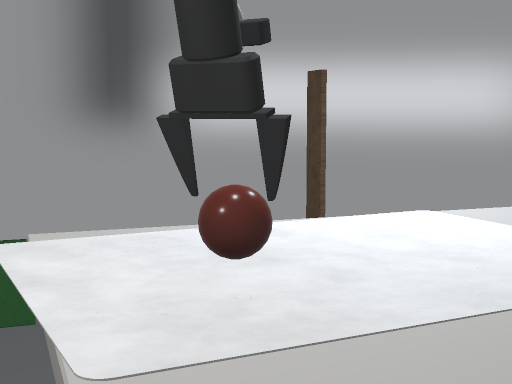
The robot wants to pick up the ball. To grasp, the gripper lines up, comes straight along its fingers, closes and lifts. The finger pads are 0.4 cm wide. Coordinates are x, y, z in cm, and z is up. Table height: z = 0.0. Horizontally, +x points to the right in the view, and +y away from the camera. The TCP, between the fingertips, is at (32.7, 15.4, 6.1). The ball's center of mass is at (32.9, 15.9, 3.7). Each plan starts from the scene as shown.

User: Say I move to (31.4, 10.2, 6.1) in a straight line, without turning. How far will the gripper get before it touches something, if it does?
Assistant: All the way

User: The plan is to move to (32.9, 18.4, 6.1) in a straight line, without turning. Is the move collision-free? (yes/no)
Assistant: yes

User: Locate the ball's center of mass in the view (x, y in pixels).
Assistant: (235, 221)

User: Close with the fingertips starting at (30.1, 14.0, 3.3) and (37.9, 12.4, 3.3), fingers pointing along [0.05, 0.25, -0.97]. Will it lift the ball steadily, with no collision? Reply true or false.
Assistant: false

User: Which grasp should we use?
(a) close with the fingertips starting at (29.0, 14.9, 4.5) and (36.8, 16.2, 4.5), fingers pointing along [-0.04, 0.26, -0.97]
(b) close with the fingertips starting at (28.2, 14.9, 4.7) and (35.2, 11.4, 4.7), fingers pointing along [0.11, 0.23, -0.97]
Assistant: (a)
